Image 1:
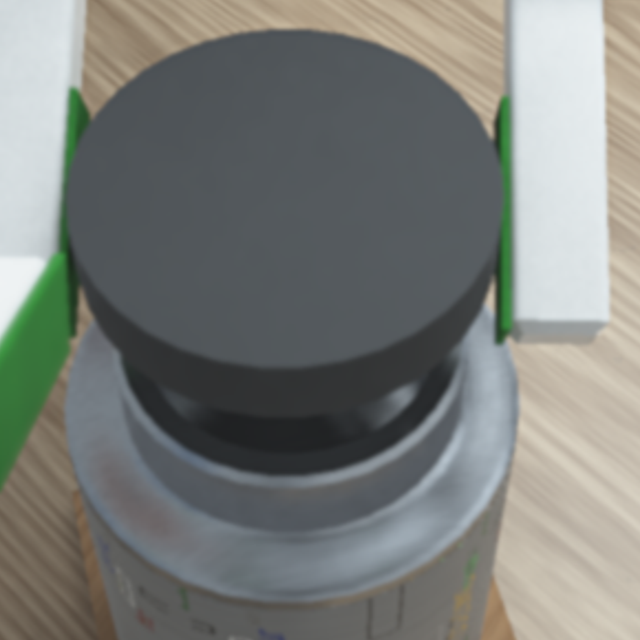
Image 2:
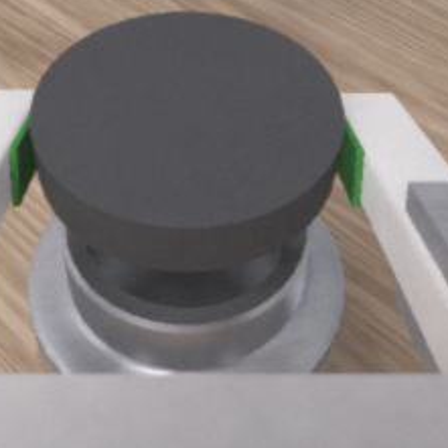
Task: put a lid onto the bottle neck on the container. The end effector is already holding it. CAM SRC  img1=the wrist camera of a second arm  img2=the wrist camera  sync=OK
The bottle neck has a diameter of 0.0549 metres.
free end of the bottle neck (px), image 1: [291, 325]
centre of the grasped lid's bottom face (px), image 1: [288, 238]
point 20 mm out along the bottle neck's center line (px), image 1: [288, 245]
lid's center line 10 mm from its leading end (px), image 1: [286, 194]
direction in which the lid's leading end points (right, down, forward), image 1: [-0.03, 0.61, 0.79]
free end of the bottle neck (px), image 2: [186, 217]
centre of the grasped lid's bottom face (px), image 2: [187, 148]
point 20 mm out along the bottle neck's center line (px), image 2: [187, 154]
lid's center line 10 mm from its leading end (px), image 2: [187, 111]
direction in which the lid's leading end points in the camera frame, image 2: [-0.02, 0.75, 0.66]
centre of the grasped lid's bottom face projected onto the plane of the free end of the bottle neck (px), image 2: [186, 217]
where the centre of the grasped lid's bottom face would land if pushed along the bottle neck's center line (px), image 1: [291, 325]
